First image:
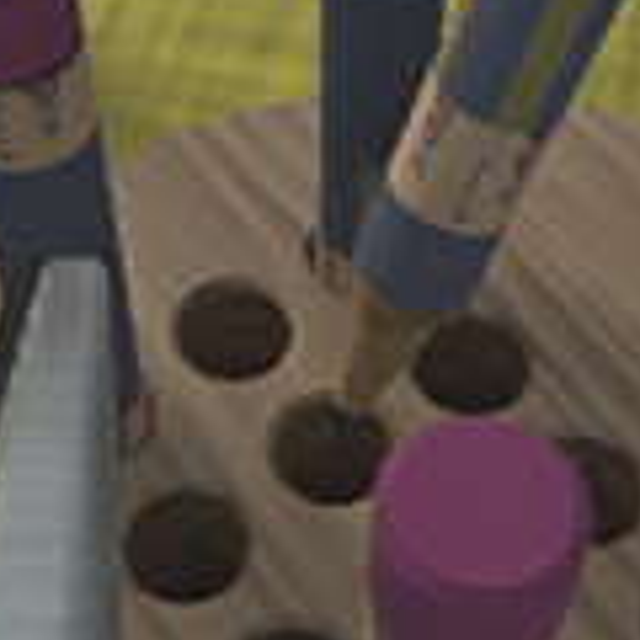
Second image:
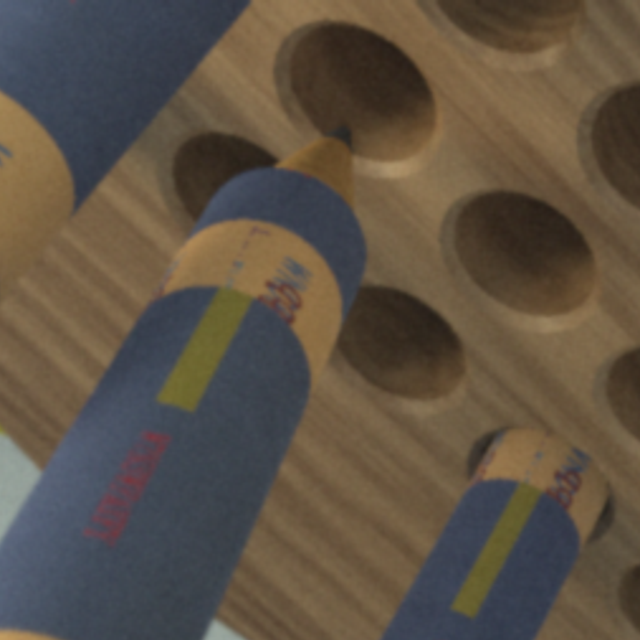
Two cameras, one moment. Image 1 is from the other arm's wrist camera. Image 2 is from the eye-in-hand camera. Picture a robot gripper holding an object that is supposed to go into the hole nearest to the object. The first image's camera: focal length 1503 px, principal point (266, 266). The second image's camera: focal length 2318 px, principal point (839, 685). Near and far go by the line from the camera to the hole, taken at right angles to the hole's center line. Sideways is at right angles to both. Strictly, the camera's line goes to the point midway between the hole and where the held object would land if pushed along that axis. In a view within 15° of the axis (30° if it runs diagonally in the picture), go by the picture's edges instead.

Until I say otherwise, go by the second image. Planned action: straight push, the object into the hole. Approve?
No. Tilt the object's back end 3° to the left and 21° further from the camera, pivoting on its leading end. Shift the object 1 mm to the left and 1 mm nearer to the camera. Then push it straight in.
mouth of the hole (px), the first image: (333, 448)
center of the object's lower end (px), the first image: (333, 440)
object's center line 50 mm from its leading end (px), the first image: (527, 26)
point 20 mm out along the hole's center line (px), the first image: (337, 339)
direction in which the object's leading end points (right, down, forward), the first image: [-0.28, 0.73, 0.63]
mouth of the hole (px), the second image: (358, 101)
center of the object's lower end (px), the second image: (344, 132)
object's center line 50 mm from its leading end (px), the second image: (195, 416)
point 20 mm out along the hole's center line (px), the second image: (247, 250)
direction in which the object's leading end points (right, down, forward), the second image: [0.00, -0.54, 0.84]
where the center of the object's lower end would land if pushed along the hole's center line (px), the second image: (360, 110)
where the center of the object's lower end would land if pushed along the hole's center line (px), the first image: (333, 456)
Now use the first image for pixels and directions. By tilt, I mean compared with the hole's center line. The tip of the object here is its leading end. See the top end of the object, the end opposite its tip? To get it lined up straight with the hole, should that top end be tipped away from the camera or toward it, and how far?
Toward the camera, 14 degrees.
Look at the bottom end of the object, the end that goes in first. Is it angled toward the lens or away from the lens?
toward
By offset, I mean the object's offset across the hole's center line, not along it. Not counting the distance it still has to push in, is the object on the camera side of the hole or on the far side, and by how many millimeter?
On the camera side, 1 mm.
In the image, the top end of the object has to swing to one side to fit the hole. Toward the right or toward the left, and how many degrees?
Toward the left, 17°
